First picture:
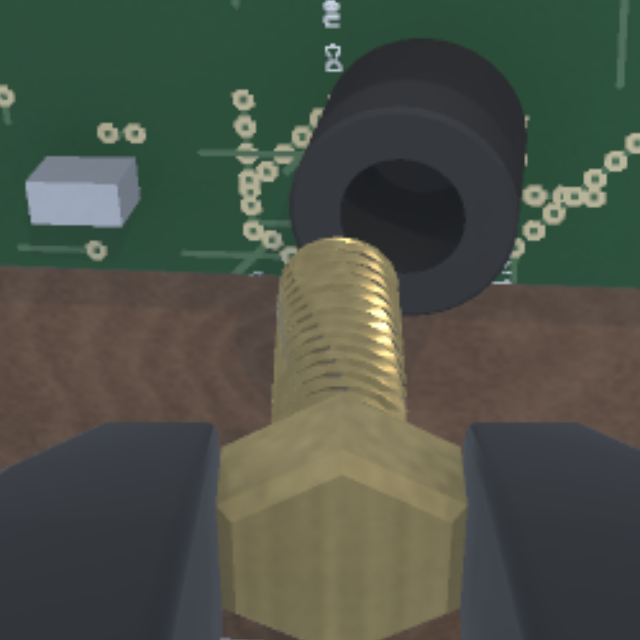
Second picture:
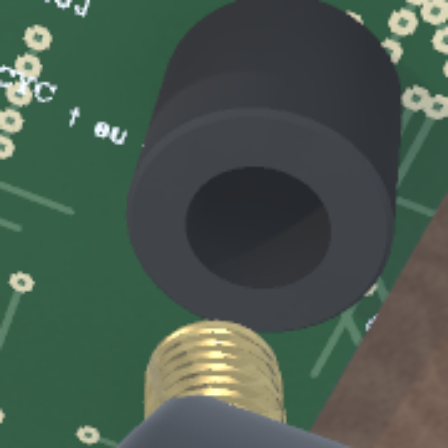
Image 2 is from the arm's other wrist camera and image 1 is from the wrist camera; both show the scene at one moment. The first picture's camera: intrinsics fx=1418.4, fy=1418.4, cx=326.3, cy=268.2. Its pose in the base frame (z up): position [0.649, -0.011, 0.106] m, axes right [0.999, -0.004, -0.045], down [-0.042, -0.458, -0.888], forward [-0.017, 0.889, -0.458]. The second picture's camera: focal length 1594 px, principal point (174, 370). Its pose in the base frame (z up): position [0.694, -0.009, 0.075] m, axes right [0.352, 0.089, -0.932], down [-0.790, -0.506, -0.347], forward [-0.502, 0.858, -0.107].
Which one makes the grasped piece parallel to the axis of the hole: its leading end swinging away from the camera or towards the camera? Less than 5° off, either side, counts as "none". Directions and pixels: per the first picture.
none

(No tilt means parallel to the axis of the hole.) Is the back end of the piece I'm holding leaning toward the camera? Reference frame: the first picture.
No.

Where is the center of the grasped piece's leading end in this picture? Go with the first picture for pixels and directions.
(338, 285)

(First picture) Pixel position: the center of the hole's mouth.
(402, 217)

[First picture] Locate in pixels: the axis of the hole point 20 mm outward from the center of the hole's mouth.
(364, 359)

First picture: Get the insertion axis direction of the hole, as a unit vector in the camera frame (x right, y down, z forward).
[0.16, -0.46, 0.87]

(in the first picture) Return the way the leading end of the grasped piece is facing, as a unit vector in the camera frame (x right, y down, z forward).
[0.00, -0.54, 0.84]

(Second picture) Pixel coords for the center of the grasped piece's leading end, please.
(213, 374)

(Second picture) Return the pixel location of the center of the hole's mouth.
(257, 229)

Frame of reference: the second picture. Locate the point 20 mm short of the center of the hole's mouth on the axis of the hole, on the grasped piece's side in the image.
(218, 441)

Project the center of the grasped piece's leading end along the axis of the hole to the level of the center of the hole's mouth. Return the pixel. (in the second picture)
(235, 262)

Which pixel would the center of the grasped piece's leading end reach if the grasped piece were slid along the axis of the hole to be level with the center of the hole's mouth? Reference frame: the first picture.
(361, 211)
